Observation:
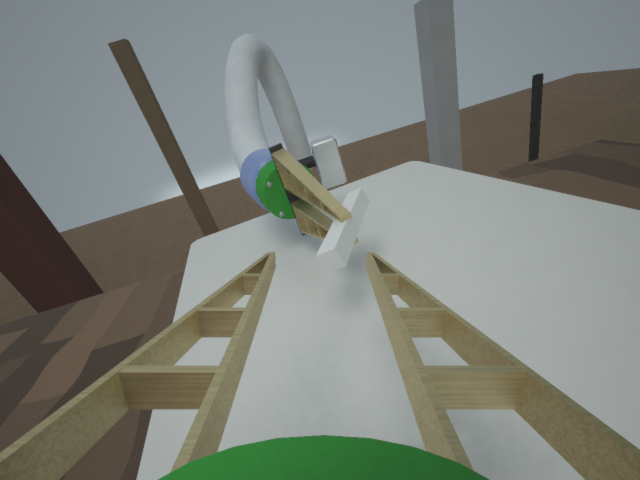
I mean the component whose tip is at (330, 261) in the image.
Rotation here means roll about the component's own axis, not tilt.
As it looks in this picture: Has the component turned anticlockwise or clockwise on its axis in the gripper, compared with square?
anticlockwise
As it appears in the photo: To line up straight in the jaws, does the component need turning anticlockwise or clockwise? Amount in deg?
17.1° clockwise
